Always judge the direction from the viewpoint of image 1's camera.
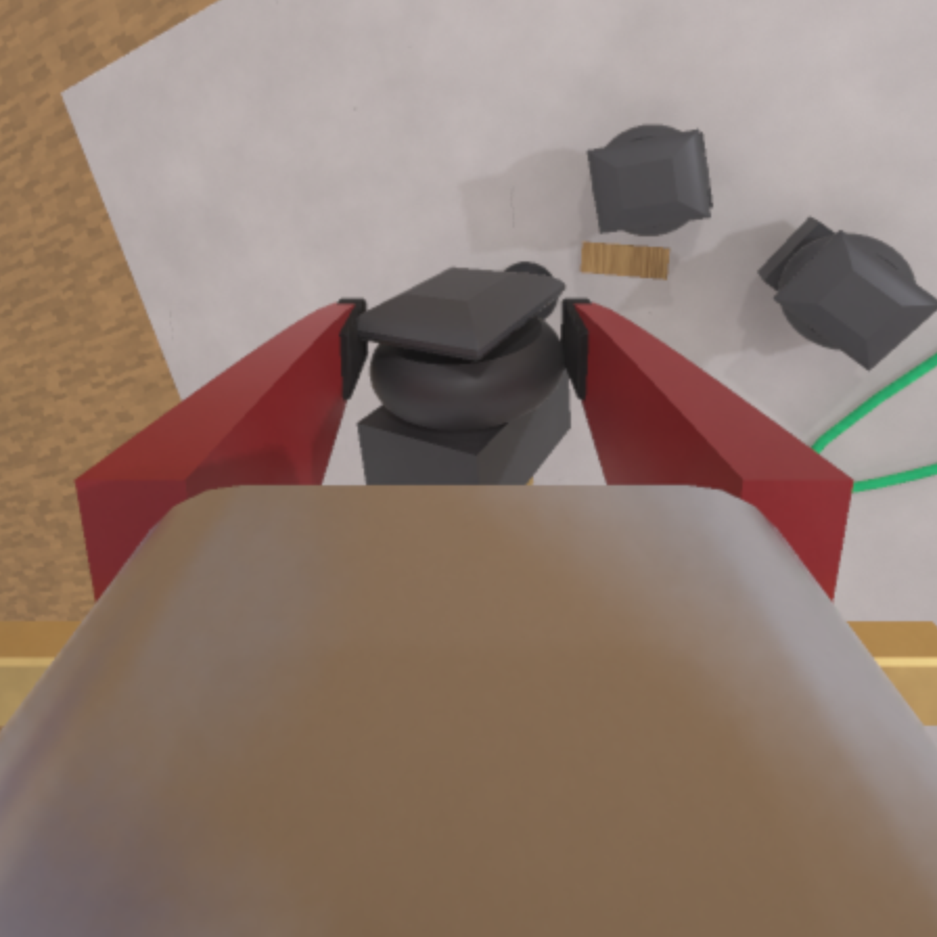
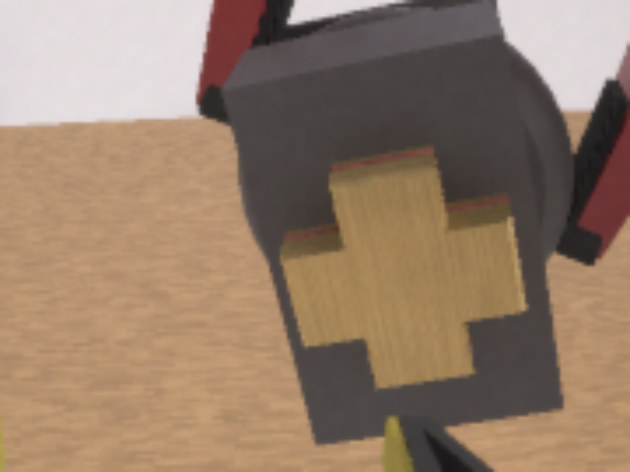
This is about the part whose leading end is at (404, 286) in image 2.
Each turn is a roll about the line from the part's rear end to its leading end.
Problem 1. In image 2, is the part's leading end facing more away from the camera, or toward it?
toward

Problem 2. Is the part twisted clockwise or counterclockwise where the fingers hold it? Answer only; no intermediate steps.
clockwise
